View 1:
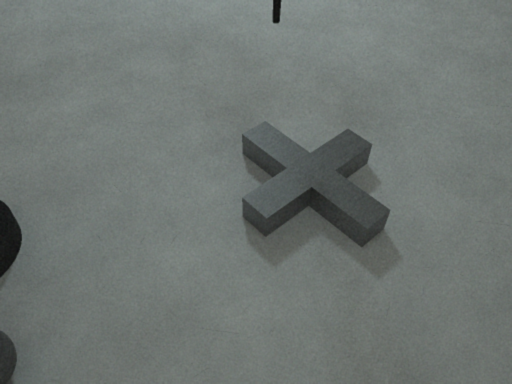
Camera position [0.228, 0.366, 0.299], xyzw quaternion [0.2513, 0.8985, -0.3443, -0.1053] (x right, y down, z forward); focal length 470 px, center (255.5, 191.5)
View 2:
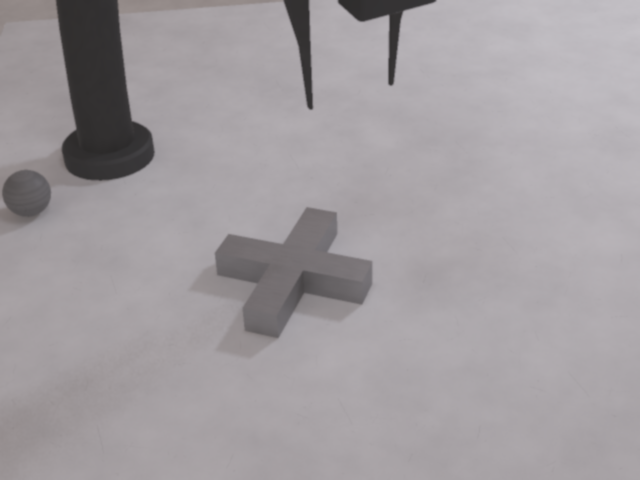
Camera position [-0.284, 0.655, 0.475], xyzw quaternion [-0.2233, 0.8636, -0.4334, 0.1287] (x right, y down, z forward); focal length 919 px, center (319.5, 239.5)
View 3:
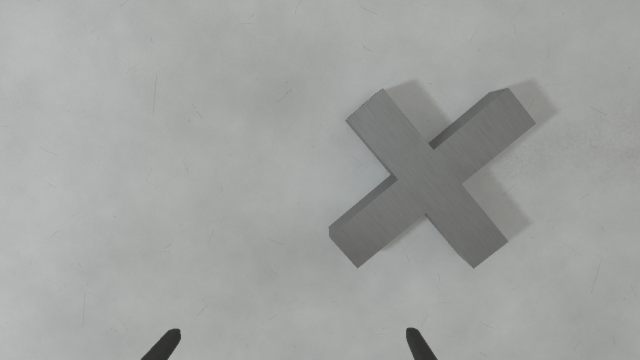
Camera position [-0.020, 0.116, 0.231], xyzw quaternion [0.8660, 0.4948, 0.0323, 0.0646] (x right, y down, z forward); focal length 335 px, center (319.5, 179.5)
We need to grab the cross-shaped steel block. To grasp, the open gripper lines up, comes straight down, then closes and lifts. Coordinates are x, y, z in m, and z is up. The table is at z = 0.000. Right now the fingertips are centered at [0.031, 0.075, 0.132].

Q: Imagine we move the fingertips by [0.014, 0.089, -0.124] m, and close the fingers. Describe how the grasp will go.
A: It's held firmly, and lifts cleanly.

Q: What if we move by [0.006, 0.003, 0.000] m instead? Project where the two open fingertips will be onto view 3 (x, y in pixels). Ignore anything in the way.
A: [197, 345] and [422, 344]
